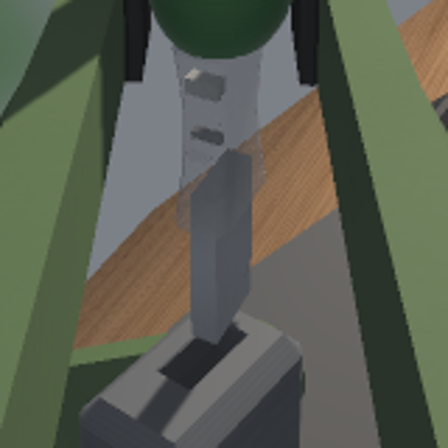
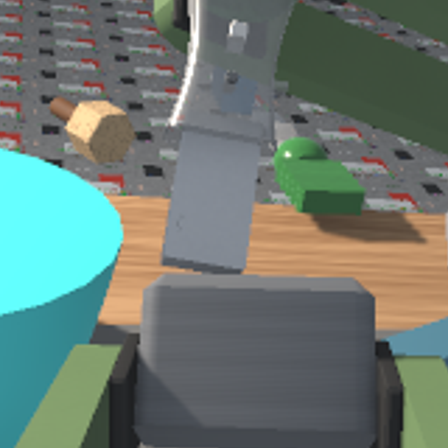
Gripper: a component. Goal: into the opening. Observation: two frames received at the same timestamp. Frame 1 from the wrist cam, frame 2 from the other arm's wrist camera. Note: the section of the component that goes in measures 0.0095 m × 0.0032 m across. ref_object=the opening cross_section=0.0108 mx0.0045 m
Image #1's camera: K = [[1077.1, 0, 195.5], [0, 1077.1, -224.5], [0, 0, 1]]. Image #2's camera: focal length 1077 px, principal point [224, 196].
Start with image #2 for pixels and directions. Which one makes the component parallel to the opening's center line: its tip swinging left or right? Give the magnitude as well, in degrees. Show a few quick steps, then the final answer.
Tip at [202, 267]
30 mm back along its center line: [234, 45]
If it were straight, that would be at [213, 37]
The difference has a component of 21.3 px right
At about 8.04 px/mm, that's 21.3 / 8.04 = 2.6 mm
Its rear end leans asin(2.6 / 30) = 5° that way, so its tip points left
Final answer: 5° right
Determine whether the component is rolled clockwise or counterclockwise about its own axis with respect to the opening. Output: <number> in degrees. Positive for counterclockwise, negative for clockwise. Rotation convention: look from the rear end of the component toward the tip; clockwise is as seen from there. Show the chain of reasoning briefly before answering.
Across its tip, its midline runs from [163, 260] to [240, 274]
Matched to the opening, that would run from [162, 263] to [241, 272]
So it's rolled about 10° counterclockwise
Final answer: +10
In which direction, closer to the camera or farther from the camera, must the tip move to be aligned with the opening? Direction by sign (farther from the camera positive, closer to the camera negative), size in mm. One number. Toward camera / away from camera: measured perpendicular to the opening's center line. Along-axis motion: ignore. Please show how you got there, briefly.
Image #2: tip at [202, 267], opening at [241, 287]
Image #1: tip at [221, 313], opening at [203, 352]
Let g be the gap along the axis, d the offset away from image #2's camera, and s the offset to the right in image #2
s ≈ -4.5 mm
In image #2 it looks 2.1 mm out along the axis: 0.95 g - 0.3 d - 0.01 s = 2.1
In image #1 it looks 2.2 mm across the axis (right is positive): 0.82 d - 0.57 s = 2.2
Solving: g = 2.0 mm, d = -0.4 mm
Final answer: +0.4
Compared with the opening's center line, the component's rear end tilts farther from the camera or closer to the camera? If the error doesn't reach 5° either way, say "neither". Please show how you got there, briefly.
Tip at [202, 267]
30 mm back along its center line: [234, 45]
If it were straight, that would be at [213, 37]
The difference has a component of 5.8 px farther from the camera
At about 4.1 px/mm, that's 5.8 / 4.1 = 1.4 mm
Its rear end leans asin(1.4 / 30) = 3° that way, so its tip points closer to the camera
Final answer: neither
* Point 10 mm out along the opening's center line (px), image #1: [203, 273]
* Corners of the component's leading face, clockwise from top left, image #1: [226, 283], [249, 292], [216, 344], [192, 335]
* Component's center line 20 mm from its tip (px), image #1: [221, 167]
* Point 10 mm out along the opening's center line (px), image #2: [243, 205]
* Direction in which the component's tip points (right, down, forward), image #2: [-0.13, 0.90, -0.42]
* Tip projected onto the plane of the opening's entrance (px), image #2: [201, 284]
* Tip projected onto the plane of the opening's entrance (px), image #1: [221, 328]
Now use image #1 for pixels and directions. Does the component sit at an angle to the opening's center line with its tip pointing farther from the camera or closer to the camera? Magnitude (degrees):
6° farther
